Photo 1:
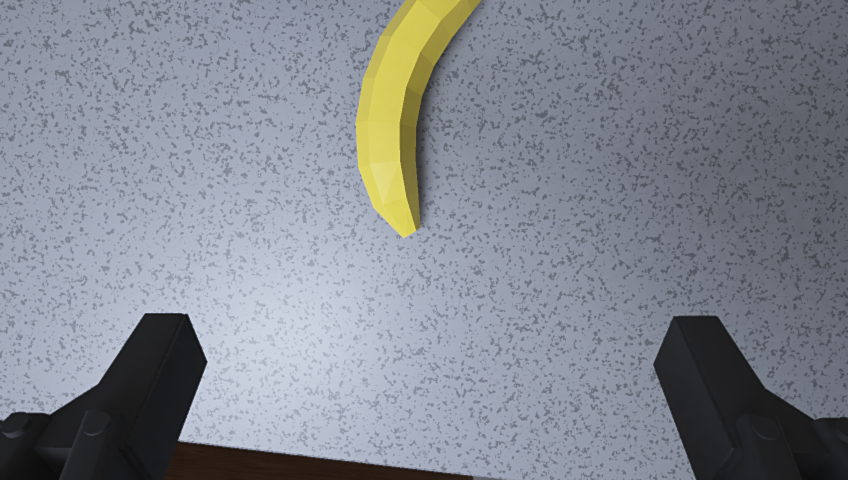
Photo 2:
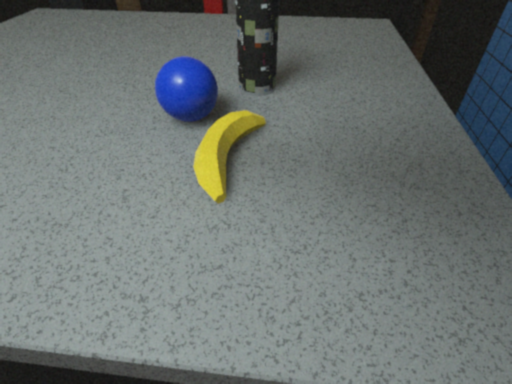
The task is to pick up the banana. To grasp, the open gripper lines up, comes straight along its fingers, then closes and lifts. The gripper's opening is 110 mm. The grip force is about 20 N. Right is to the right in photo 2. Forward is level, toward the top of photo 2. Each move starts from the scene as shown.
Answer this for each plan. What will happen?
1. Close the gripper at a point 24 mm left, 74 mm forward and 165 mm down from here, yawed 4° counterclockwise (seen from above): It's held firmly, and lifts cleanly.
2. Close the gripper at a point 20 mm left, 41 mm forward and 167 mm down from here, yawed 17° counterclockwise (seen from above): It's held firmly, and lifts cleanly.
